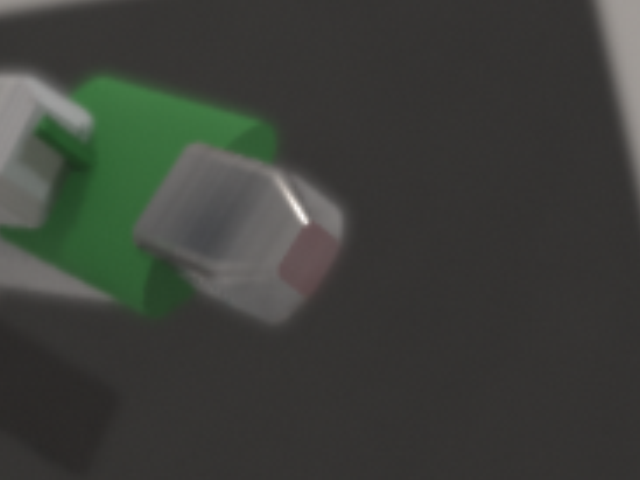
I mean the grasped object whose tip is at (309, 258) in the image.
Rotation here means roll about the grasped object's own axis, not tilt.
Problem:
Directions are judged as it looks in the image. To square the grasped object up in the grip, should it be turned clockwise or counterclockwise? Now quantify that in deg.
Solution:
Counterclockwise, 4°
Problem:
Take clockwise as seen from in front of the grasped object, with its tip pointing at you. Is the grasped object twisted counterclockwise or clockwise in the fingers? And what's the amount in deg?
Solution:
Clockwise, 4°
